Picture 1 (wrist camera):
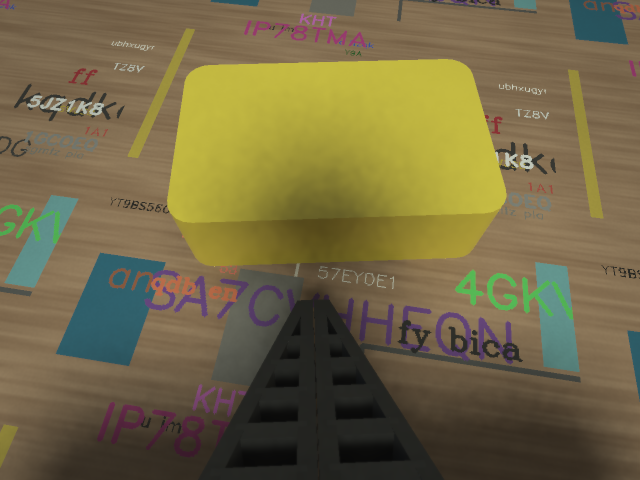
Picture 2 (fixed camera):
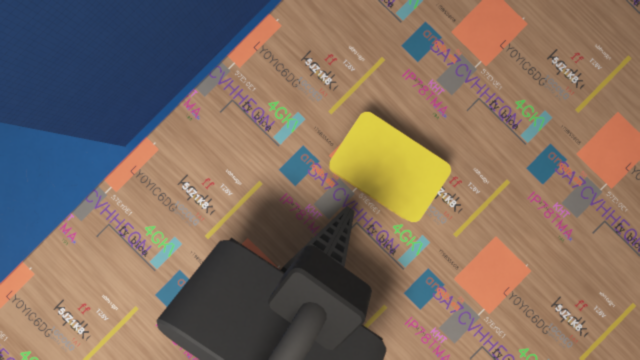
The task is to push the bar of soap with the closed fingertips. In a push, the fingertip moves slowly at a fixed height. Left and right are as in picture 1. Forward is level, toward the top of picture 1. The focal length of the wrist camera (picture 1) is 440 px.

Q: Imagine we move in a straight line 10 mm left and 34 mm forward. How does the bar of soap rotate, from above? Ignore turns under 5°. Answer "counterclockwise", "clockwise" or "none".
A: clockwise

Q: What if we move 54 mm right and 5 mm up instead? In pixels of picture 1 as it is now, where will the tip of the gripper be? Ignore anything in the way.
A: [534, 320]
